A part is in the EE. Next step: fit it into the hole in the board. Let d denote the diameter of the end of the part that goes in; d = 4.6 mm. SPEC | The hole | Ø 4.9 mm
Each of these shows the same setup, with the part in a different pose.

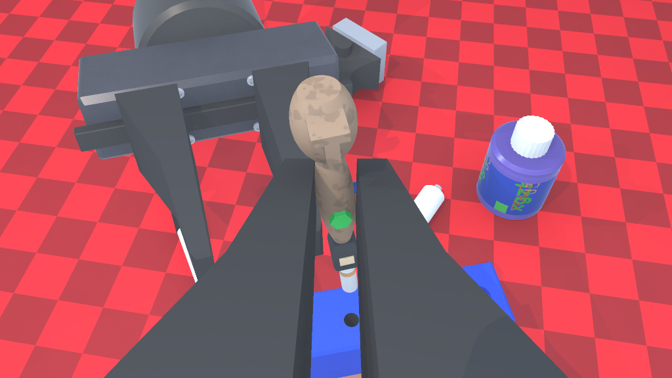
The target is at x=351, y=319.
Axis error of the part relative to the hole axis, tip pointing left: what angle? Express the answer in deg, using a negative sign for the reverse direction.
-6.0
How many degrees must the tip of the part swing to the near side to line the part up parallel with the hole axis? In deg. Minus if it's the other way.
-3.0
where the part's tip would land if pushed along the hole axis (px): x=348, y=318

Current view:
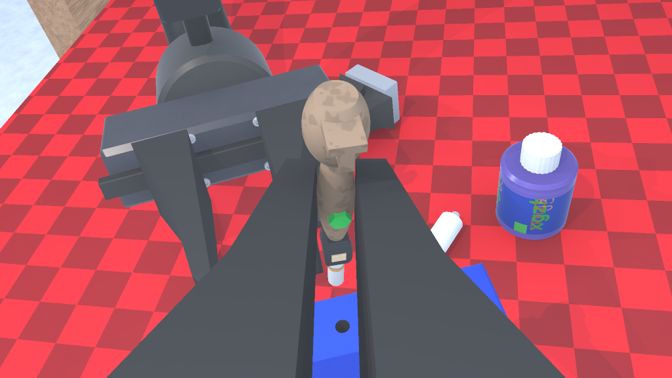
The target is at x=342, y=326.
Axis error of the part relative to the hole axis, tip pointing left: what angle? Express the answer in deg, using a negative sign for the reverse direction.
6.1
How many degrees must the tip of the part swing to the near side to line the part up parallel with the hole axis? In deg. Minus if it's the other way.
7.9
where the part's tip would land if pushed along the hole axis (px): x=346, y=326

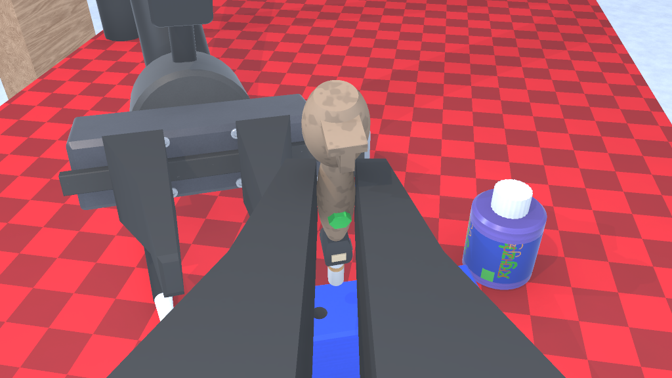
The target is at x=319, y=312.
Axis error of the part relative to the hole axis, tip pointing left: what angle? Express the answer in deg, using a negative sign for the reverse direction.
-0.2
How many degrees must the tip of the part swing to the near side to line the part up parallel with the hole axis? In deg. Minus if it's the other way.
16.3
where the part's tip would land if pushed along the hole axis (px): x=336, y=307

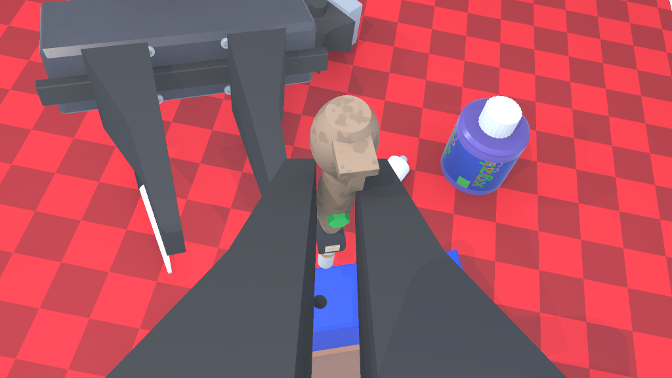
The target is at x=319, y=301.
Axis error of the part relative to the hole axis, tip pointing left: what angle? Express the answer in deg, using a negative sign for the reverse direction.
-1.0
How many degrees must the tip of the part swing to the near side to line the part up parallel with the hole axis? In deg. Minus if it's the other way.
2.3
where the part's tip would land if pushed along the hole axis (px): x=319, y=290

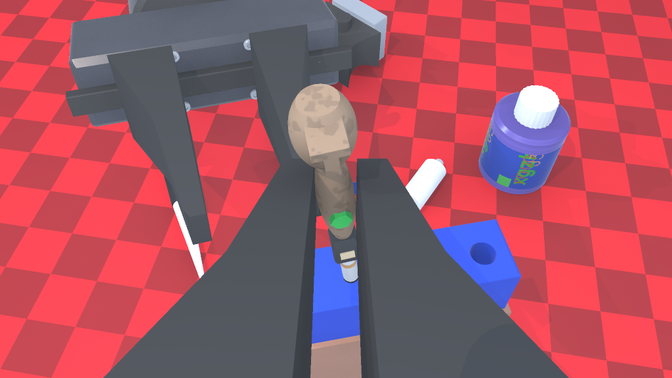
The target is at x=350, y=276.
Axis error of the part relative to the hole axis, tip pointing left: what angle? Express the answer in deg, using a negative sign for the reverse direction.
-6.1
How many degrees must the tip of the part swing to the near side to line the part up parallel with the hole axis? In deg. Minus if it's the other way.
2.2
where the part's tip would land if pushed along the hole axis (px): x=350, y=286

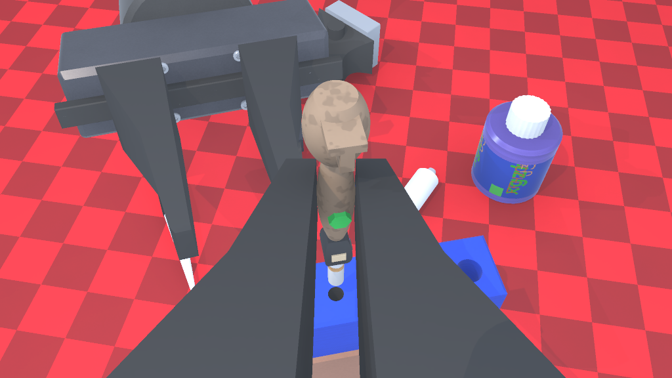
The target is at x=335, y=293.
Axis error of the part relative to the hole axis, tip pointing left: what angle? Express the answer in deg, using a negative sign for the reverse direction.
0.0
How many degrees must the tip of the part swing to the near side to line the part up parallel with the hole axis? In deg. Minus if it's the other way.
0.0
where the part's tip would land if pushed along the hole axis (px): x=335, y=293

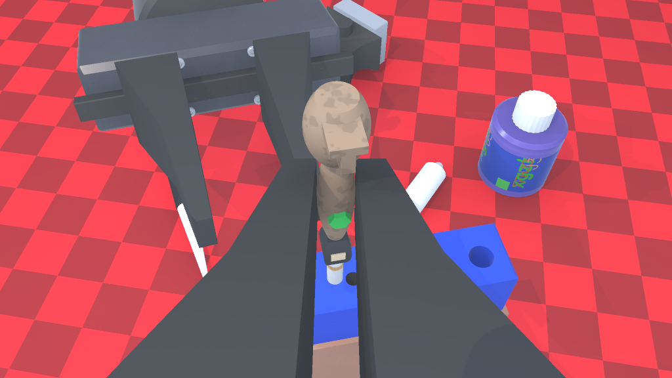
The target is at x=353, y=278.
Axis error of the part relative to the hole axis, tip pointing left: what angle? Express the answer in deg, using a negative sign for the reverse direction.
0.4
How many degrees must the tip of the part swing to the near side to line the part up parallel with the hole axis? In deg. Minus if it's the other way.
0.7
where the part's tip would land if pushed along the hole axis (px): x=335, y=296

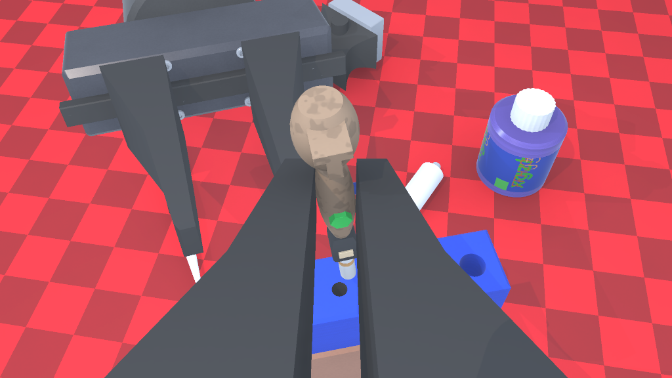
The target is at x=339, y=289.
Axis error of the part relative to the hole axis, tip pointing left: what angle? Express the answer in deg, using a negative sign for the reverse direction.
-4.2
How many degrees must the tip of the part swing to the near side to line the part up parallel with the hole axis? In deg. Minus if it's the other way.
2.4
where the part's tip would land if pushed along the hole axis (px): x=348, y=287
